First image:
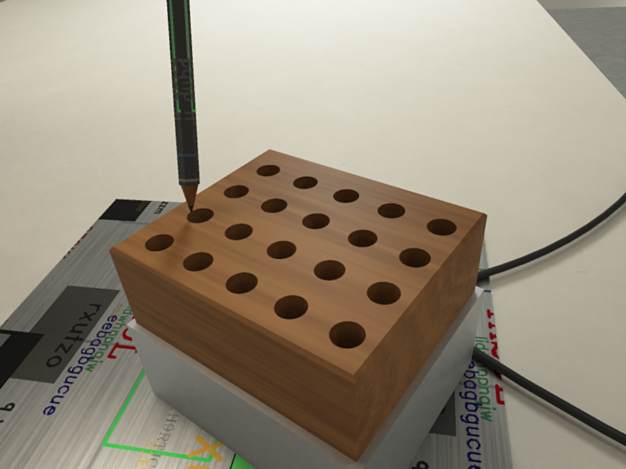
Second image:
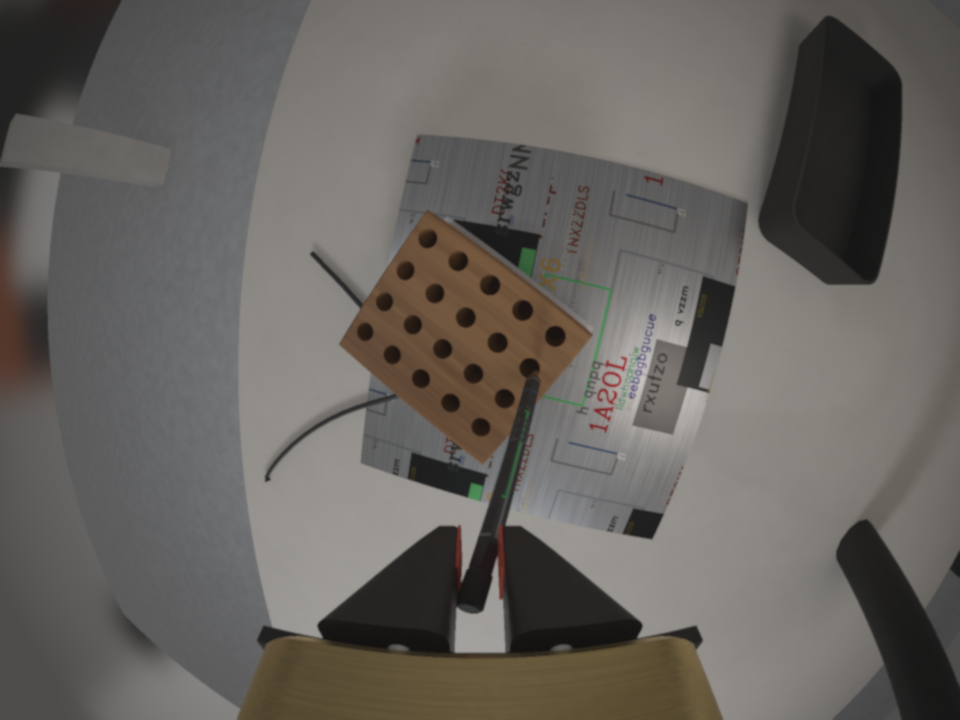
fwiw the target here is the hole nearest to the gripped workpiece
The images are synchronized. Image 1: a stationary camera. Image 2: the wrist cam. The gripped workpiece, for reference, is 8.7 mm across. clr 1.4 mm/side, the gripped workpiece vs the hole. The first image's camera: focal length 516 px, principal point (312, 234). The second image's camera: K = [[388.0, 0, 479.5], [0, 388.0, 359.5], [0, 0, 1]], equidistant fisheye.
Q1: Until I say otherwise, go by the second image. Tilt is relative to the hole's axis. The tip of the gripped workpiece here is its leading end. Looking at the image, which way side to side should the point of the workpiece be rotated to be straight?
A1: Left
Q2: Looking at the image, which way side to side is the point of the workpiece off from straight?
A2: Right
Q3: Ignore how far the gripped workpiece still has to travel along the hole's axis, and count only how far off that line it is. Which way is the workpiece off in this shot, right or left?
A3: It's off to the right.
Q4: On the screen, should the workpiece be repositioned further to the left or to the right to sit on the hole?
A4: It should be repositioned further to the left.
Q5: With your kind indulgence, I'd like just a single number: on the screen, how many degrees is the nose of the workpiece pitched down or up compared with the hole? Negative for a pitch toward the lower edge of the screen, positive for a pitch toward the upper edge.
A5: +21°
